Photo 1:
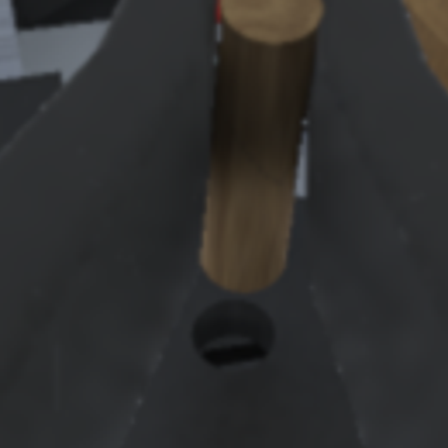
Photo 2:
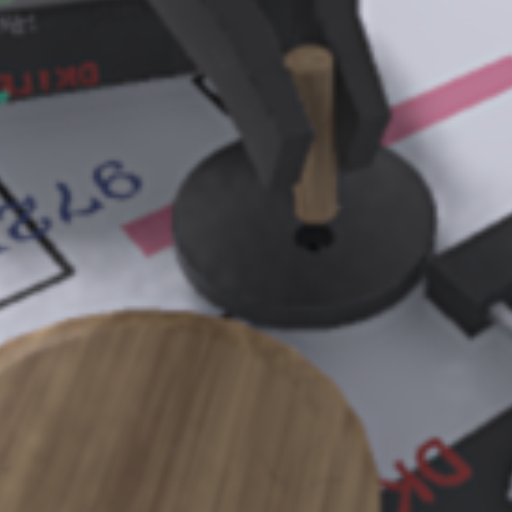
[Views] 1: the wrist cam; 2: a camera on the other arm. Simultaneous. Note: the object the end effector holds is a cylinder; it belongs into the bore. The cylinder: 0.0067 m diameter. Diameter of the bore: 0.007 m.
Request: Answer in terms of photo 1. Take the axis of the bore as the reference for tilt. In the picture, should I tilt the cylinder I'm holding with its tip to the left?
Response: No

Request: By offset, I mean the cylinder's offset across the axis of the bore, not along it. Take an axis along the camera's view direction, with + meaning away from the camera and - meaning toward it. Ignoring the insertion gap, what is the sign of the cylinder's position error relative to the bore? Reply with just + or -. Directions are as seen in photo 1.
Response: +

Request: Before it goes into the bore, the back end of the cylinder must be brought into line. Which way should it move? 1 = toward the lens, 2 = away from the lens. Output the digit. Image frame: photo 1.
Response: 2

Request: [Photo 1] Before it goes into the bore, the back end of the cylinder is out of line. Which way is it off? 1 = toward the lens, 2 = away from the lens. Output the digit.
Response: 1

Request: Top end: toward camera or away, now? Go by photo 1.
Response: toward
